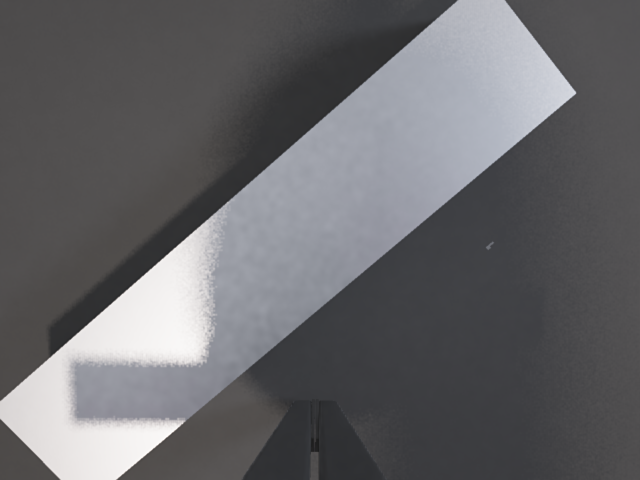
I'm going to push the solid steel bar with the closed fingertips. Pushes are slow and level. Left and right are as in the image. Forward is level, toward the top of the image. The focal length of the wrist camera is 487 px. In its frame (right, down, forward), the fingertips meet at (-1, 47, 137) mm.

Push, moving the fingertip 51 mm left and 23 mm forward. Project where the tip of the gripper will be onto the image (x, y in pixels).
(128, 327)

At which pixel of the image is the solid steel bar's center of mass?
(277, 249)

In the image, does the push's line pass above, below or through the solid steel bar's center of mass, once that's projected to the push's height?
Below it

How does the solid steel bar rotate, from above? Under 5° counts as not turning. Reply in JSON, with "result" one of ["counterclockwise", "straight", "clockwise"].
{"result": "clockwise"}

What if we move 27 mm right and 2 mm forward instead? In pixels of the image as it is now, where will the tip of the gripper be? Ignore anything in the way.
(410, 397)
